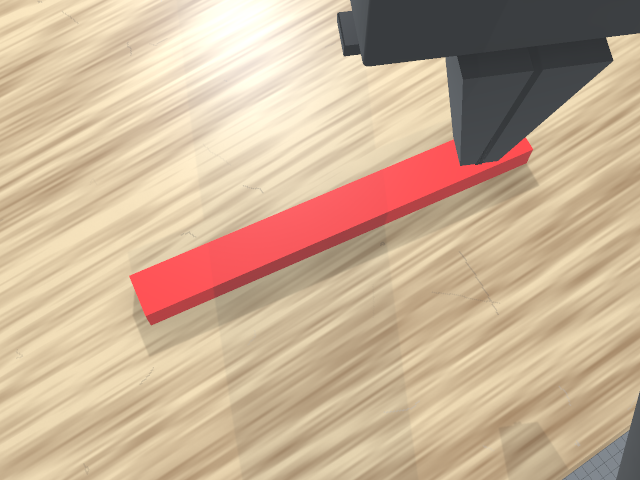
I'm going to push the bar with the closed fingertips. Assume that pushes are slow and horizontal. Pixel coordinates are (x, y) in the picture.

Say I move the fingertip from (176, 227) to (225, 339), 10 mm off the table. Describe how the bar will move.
It slides, and turns counterclockwise by about 25° (seen from above).
